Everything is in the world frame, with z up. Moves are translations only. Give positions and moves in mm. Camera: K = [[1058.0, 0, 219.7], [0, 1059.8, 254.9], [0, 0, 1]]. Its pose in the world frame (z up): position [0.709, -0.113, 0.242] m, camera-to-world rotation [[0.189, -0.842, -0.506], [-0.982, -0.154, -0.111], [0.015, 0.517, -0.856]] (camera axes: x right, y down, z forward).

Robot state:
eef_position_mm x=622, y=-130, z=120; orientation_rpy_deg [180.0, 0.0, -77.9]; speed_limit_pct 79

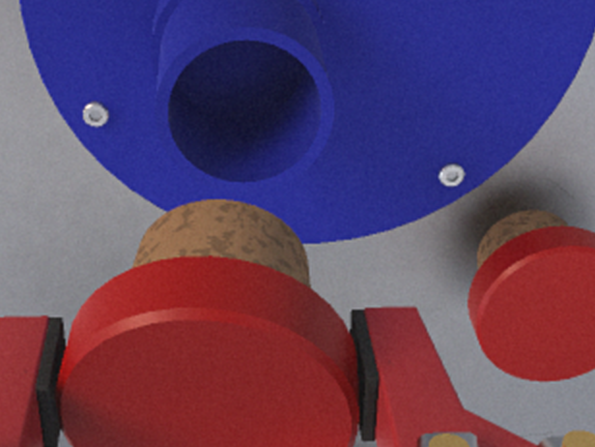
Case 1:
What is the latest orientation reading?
[180.0, 0.0, -77.9]
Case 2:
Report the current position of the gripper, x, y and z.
x=622, y=-130, z=120
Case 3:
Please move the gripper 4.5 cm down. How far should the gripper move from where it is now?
x=0, y=0, z=-45
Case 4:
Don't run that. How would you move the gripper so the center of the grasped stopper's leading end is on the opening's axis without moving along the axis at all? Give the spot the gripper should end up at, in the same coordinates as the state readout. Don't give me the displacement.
x=628, y=-134, z=120
